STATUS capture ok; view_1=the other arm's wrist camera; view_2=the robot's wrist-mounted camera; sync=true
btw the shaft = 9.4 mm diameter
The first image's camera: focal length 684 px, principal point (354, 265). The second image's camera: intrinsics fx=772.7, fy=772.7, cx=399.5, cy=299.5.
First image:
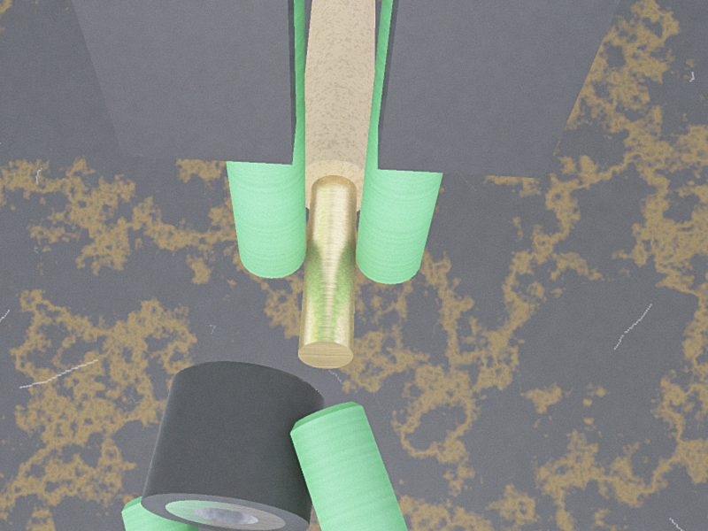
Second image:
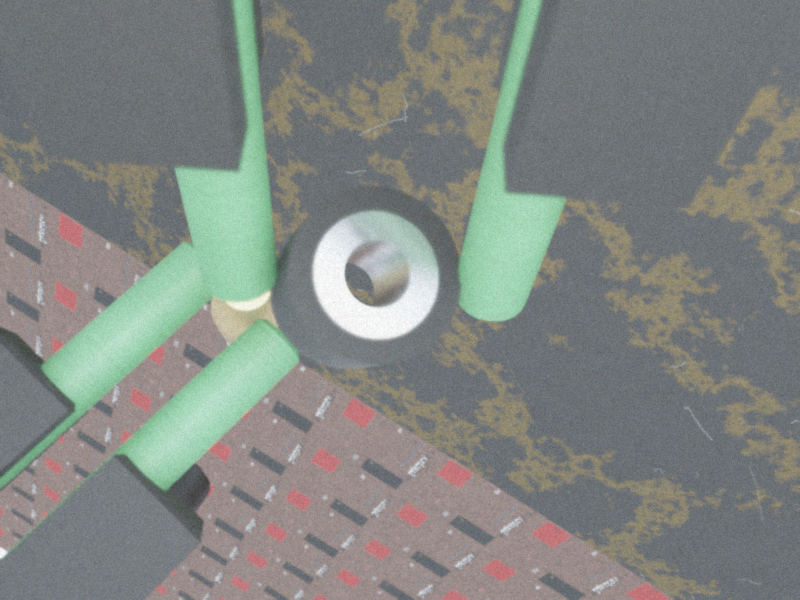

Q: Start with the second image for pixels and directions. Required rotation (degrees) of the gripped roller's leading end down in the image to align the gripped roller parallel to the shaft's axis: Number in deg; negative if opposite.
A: 0
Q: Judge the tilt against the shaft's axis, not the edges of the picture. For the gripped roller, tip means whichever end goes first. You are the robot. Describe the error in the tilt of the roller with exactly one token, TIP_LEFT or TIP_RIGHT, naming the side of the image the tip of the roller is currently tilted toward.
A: TIP_LEFT
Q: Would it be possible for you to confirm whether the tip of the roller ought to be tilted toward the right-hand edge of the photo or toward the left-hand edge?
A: It ought to be tilted toward the right-hand edge.
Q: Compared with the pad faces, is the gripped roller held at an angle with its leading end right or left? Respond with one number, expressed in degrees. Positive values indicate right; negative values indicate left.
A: -14
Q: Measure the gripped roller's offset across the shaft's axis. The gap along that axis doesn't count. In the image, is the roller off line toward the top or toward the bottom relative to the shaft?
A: Toward the bottom
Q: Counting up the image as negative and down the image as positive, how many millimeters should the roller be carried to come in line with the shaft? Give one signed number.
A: -1.2 mm
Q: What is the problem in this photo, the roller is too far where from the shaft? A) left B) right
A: B
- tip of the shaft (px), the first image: (325, 355)
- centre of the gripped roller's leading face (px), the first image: (249, 391)
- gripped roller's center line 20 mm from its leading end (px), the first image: (228, 504)
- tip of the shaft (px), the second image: (245, 283)
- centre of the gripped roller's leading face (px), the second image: (345, 291)
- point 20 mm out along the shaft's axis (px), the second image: (243, 266)
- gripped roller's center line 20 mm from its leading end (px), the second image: (374, 275)
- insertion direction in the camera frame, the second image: [-0.18, 0.11, 0.98]
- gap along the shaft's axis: 1.6 mm
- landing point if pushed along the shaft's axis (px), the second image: (344, 292)
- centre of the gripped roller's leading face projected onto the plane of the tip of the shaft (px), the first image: (250, 383)
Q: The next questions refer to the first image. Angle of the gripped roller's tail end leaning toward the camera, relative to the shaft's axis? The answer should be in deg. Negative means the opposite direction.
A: -5
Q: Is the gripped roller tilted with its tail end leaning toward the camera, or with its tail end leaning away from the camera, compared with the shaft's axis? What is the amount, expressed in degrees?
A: away, 5°
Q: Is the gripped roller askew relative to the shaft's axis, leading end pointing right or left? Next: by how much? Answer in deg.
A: right, 4°
